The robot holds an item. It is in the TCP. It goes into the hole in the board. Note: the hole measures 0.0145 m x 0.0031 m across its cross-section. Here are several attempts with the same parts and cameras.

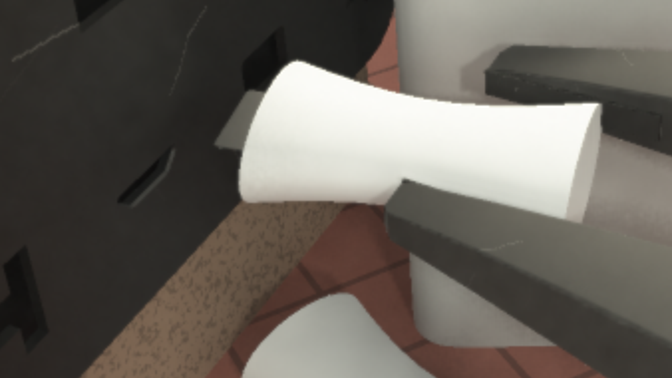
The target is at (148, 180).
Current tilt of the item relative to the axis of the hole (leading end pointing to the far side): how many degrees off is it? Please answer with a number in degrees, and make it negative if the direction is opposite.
-7
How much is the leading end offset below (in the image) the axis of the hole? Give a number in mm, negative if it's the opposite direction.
-11.8
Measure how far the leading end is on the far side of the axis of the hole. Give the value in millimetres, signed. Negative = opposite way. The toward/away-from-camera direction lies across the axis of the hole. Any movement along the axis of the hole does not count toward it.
7.7
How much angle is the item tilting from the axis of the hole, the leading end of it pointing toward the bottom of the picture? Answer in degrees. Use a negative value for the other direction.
5
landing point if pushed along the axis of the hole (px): (194, 113)

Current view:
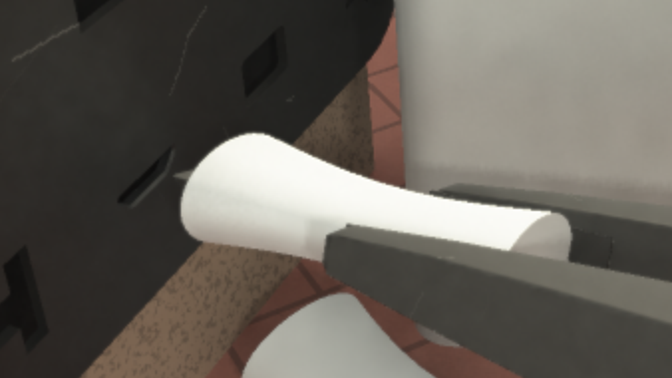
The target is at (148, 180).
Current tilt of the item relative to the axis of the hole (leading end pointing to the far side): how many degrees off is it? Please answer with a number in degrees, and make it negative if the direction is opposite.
2
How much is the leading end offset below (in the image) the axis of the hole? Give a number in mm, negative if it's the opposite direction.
-2.7
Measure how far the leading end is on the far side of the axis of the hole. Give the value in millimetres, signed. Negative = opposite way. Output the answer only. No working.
2.5
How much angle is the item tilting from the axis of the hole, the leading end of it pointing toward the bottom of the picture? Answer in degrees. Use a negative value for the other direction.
-1
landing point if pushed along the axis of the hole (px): (161, 165)

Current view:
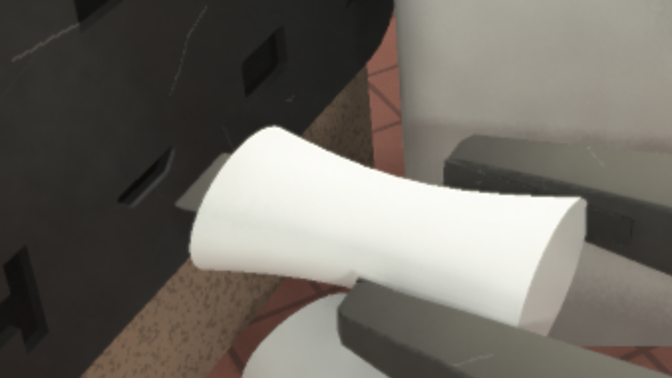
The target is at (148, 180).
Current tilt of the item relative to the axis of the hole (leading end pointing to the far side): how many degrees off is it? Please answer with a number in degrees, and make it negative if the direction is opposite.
-1
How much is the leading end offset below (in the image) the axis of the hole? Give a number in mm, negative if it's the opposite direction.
-1.4
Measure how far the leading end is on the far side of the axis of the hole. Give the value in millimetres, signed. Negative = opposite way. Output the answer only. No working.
-1.2
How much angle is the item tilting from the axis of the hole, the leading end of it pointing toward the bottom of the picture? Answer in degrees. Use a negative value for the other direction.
1
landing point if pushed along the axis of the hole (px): (147, 170)

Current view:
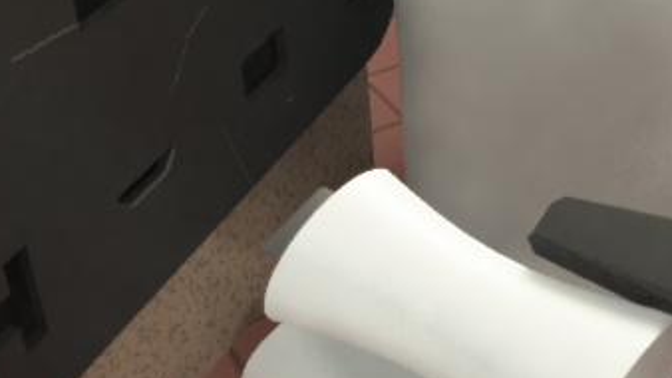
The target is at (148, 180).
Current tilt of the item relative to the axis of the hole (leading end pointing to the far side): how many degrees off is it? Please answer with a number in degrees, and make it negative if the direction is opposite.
7
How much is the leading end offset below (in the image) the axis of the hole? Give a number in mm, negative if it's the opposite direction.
0.0
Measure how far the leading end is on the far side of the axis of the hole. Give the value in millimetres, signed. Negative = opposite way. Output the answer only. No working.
0.0
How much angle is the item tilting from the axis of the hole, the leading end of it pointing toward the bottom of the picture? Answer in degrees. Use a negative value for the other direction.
-10
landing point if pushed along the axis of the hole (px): (148, 180)

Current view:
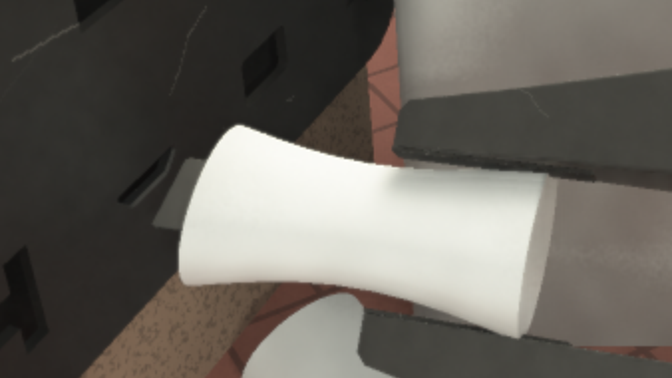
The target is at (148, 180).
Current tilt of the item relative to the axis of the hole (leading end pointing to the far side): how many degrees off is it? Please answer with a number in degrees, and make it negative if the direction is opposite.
-7
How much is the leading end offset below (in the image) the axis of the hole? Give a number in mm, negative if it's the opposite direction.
1.4
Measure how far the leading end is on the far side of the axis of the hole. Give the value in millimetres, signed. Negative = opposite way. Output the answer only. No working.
-3.0
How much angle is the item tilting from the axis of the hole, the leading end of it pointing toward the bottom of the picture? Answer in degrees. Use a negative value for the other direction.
7
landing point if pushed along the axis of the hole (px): (135, 186)

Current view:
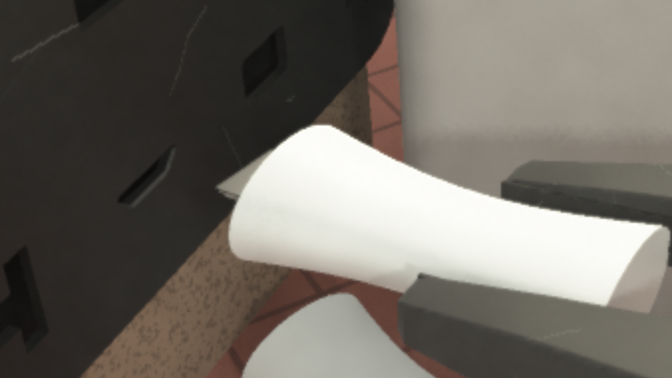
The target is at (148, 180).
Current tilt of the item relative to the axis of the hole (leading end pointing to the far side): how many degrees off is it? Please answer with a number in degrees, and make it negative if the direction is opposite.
1
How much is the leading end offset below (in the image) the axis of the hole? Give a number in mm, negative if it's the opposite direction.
-4.3
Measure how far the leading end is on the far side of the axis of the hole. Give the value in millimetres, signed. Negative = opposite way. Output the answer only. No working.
-12.5
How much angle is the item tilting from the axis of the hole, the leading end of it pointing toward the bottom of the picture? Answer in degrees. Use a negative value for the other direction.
-3
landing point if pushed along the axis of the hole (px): (111, 139)
